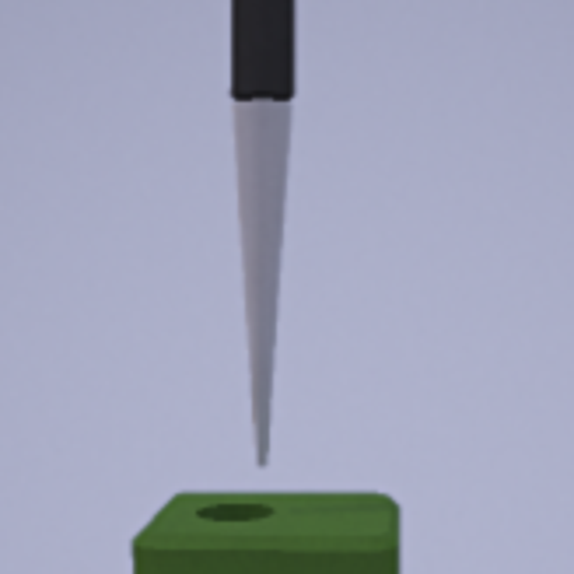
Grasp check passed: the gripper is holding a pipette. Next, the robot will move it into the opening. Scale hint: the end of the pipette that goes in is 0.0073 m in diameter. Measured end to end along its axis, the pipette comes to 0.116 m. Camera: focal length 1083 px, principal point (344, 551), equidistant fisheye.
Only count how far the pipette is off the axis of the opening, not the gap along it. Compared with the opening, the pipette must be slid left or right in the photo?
Left
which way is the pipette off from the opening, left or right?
right
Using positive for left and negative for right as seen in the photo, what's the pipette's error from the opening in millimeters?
-3.3 mm
